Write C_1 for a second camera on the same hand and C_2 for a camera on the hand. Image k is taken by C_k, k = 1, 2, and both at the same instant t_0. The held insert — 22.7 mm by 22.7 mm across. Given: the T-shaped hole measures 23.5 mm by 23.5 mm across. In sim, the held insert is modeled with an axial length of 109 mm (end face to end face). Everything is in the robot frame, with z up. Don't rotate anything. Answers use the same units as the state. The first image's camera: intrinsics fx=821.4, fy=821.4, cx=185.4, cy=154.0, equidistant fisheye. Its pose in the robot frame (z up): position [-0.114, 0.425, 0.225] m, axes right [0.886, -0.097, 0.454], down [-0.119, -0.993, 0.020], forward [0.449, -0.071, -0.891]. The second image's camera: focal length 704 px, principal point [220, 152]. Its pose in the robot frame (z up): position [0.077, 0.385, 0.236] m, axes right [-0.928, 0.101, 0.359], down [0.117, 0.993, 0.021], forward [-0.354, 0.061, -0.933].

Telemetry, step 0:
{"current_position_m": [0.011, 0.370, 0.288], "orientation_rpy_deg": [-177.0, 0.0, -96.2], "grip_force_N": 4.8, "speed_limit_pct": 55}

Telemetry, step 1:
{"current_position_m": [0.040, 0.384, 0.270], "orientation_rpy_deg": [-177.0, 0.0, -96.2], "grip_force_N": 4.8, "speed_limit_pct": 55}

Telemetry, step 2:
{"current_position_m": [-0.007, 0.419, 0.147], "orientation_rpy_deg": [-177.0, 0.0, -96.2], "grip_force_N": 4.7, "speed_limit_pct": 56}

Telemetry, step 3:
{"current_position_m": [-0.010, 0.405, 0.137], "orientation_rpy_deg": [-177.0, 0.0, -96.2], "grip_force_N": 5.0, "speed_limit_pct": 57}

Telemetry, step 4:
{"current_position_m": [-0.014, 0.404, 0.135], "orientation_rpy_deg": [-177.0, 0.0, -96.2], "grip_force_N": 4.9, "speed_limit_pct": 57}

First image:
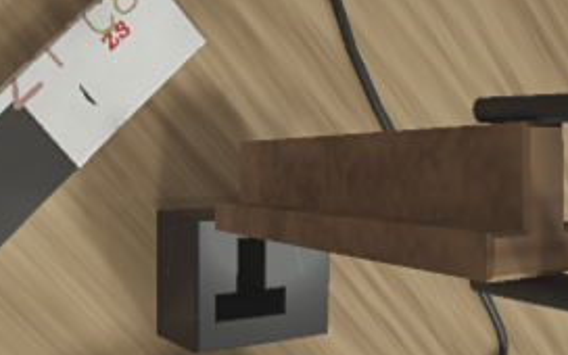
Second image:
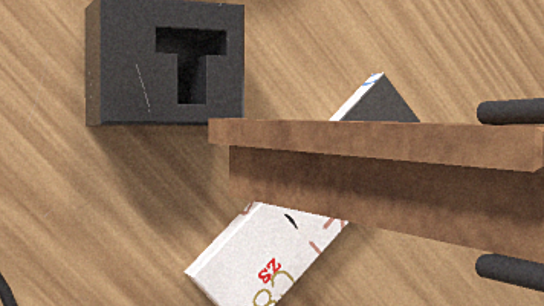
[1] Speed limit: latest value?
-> 57%
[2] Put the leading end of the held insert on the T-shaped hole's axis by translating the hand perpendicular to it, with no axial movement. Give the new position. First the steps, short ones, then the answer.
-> Now at [-0.014, 0.404, 0.135]
Move by [0.006, -0.029, 0.000]
x: -0.014 + 0.006 = -0.008
y: 0.404 - 0.029 = 0.375
z: 0.135 + 0.000 = 0.135
Final answer: [-0.008, 0.375, 0.135]
